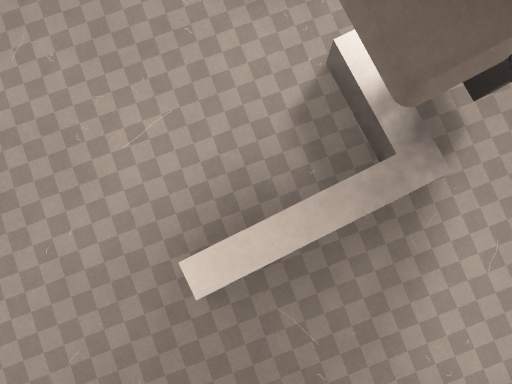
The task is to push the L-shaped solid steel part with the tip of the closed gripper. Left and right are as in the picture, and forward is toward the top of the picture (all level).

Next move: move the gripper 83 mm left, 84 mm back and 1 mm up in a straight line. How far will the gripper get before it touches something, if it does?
About 28 mm
